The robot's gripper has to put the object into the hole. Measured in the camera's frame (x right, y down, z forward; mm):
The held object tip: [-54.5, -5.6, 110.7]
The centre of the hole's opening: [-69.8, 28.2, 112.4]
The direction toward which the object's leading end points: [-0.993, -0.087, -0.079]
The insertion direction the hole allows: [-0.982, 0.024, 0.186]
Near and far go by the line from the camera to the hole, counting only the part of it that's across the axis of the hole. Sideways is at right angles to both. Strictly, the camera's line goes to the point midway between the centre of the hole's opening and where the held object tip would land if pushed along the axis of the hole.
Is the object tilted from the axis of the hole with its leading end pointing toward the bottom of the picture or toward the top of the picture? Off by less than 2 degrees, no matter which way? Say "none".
up
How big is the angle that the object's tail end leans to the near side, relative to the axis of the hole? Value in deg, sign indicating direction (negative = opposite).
-16
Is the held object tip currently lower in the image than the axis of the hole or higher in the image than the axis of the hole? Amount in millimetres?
33 mm higher
